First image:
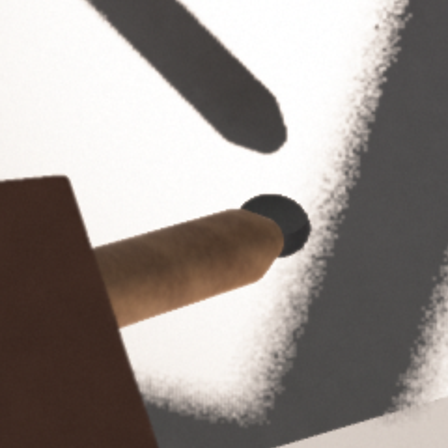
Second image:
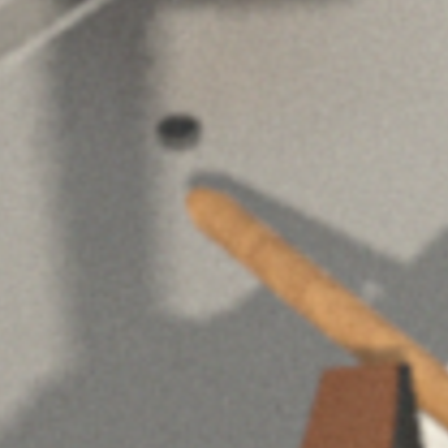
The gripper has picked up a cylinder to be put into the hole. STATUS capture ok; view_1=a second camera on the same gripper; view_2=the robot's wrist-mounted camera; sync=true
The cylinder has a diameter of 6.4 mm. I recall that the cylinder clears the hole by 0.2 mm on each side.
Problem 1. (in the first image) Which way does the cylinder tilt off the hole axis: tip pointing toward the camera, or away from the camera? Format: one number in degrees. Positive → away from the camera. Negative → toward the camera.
13
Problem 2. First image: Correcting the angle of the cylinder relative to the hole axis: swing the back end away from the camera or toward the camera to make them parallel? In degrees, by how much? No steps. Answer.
13° away
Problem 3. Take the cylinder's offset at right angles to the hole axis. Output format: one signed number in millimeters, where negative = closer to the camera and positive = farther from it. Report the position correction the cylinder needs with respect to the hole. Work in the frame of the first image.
5
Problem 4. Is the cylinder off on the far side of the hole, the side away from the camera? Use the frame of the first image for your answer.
No
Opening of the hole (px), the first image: [272, 226]
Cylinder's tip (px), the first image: [265, 238]
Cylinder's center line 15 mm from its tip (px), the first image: [158, 271]
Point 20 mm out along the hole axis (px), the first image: [257, 351]
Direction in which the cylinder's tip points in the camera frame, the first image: [0.68, -0.06, 0.73]
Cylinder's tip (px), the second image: [194, 198]
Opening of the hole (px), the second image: [179, 133]
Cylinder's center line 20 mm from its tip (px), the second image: [291, 275]
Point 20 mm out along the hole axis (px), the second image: [193, 208]
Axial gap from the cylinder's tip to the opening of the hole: 10 mm
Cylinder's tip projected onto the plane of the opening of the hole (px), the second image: [187, 160]
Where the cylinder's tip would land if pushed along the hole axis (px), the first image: [273, 178]
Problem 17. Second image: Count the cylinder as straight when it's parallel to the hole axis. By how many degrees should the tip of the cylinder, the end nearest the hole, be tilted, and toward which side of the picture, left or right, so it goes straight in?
32° to the right
